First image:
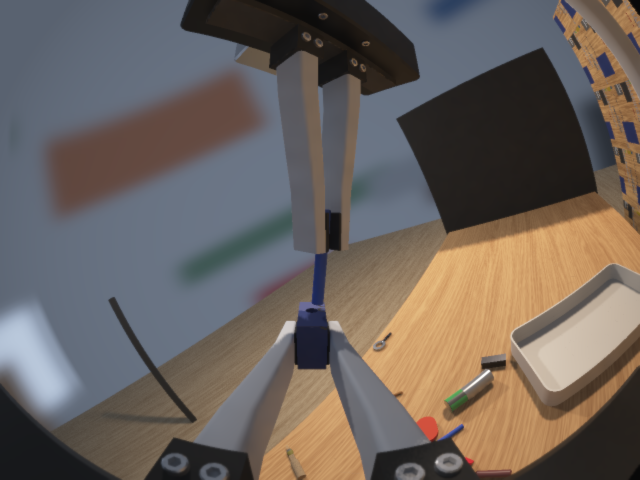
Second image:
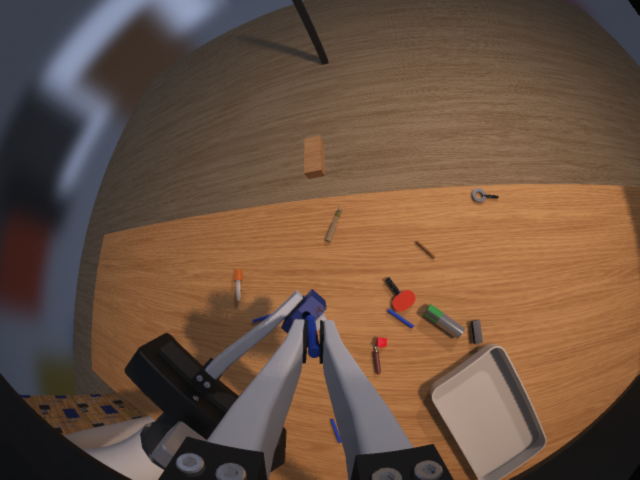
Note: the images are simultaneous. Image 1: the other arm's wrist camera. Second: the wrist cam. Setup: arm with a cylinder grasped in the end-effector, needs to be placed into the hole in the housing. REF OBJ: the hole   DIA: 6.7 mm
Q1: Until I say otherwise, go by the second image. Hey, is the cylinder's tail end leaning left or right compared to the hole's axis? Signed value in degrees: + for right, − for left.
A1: 4
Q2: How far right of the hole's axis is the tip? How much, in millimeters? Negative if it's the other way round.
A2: 3.0
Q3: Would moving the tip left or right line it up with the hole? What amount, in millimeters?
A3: 3.0 mm left
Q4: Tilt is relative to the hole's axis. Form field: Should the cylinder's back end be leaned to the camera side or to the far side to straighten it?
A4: The back end should be leaned 2° to the camera side.
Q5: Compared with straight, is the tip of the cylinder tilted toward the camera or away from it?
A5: The tip is tilted 2° toward the camera.
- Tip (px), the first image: x=317, y=303
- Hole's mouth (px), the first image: x=311, y=310
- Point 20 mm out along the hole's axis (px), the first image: x=311, y=274
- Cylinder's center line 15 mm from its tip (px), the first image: x=319, y=276
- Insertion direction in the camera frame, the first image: [0.00, 0.99, 0.10]
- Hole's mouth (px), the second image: x=306, y=315
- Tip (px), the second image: x=310, y=319
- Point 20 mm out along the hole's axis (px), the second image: x=304, y=325
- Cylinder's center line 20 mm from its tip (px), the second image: x=311, y=330
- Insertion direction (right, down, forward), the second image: [0.02, -0.01, 1.00]
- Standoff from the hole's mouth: 3.6 mm
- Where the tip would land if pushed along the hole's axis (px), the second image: x=310, y=317
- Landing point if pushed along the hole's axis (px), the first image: x=317, y=309
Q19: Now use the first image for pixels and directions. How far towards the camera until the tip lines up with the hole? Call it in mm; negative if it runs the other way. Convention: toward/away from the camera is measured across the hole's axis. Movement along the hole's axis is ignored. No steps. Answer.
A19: 1.0
